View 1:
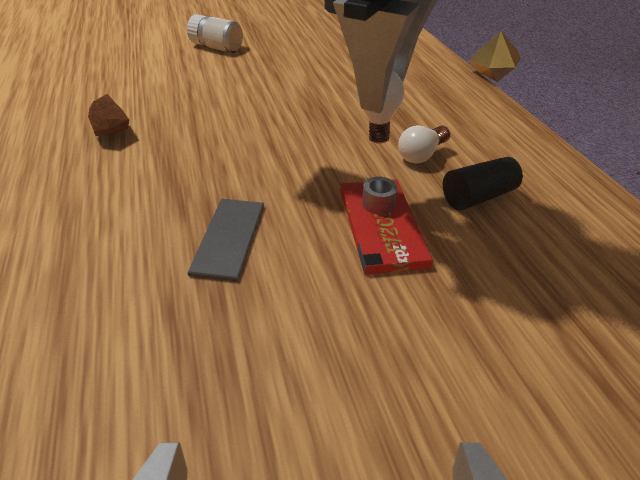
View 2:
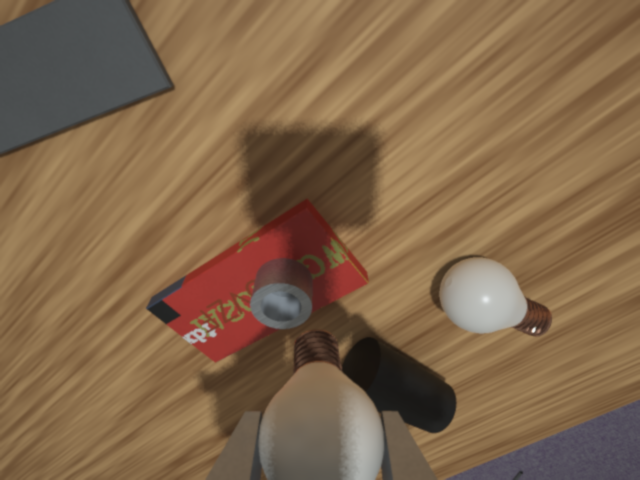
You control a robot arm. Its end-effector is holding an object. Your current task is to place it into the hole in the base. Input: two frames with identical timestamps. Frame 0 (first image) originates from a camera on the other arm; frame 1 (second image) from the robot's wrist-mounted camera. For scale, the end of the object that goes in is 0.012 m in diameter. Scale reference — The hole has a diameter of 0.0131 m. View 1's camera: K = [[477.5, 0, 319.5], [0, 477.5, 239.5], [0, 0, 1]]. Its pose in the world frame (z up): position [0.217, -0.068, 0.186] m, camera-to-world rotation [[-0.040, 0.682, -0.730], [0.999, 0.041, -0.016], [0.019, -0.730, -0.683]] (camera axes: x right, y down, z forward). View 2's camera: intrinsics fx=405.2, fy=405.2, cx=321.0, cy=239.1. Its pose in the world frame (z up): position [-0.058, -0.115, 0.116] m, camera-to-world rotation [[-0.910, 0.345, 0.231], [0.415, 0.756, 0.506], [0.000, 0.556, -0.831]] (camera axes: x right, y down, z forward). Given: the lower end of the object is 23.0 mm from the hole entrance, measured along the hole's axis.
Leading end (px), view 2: (315, 345)
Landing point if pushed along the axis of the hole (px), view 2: (316, 288)
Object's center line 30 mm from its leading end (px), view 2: (322, 452)
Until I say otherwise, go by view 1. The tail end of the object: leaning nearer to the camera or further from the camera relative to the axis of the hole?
Further
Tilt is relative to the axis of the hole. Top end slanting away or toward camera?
away
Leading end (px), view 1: (379, 139)
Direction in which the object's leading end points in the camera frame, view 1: [0.05, 0.79, 0.61]
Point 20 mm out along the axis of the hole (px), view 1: (384, 157)
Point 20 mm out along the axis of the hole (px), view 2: (275, 356)
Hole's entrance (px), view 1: (380, 186)
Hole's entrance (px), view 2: (281, 307)
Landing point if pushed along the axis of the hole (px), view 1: (375, 172)
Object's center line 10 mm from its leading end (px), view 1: (379, 122)
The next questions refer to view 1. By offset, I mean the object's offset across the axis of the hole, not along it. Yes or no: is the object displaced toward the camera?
No
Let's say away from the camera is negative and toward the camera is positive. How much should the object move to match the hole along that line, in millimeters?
+13.3 mm
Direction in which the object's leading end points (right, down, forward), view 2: [-0.05, -0.47, 0.88]
